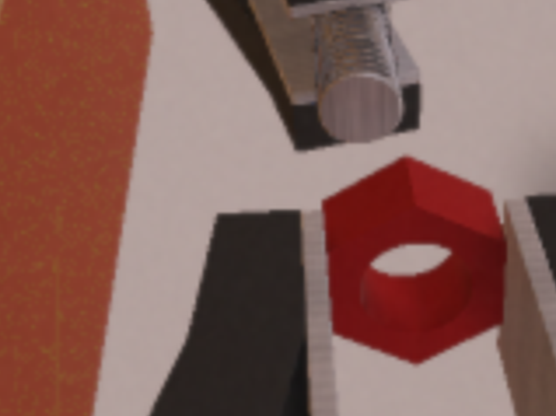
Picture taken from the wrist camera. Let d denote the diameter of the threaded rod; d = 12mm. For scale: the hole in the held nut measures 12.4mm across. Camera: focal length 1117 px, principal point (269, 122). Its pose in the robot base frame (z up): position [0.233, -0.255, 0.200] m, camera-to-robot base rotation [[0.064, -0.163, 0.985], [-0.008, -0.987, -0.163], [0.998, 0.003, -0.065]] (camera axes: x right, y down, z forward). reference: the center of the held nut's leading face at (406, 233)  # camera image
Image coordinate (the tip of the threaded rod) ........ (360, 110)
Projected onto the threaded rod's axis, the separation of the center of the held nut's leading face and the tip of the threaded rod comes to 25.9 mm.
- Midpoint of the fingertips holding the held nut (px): (412, 278)
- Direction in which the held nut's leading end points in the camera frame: [0.00, -0.51, 0.86]
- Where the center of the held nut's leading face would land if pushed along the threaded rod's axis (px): (388, 112)
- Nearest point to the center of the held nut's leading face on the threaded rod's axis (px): (373, 231)
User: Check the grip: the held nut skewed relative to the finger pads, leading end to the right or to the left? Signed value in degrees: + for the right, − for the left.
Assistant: 0
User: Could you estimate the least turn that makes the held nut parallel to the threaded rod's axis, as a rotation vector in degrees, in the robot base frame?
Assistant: [0, -1, 3]
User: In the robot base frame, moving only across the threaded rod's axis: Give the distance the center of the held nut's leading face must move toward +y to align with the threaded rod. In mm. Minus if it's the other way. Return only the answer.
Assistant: 0.3
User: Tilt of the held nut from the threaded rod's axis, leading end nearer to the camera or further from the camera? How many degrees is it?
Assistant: 2° further
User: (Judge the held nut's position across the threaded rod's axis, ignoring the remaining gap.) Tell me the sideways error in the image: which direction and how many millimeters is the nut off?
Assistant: Right, 3.7 mm
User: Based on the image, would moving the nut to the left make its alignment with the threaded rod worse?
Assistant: No
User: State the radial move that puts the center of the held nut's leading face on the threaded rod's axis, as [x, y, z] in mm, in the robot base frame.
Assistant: [-0.3, 0.3, -3.7]
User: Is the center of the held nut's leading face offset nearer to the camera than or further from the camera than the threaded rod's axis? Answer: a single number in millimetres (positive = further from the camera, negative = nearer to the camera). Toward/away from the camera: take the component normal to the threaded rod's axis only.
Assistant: 0.9
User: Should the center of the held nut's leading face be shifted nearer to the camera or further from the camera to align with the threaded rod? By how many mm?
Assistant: 0.9 mm nearer
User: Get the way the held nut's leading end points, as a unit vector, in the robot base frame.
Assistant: [0.93, 0.37, -0.06]
